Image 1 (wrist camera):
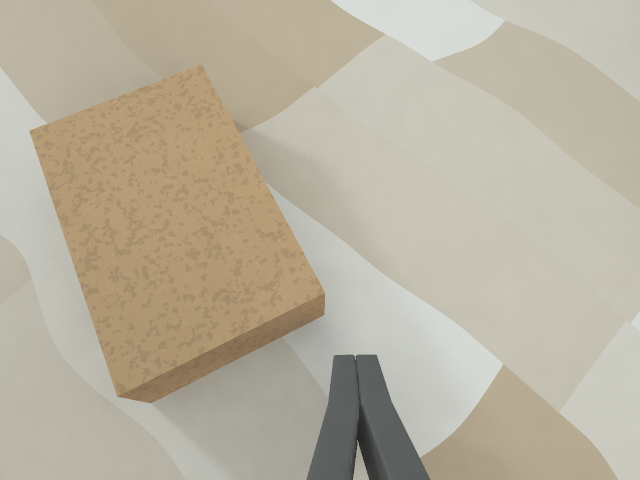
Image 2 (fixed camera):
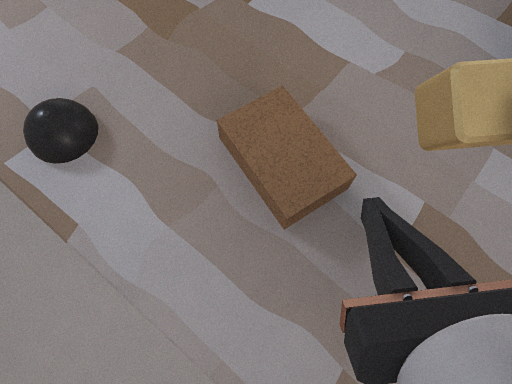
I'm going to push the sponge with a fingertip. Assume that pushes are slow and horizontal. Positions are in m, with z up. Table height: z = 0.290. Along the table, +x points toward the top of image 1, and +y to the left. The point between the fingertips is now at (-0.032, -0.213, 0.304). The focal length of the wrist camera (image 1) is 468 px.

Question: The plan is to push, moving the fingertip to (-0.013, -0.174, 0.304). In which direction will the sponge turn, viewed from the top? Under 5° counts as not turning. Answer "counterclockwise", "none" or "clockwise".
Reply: clockwise

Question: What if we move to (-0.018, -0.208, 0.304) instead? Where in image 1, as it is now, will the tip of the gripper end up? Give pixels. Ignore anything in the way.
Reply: (338, 330)
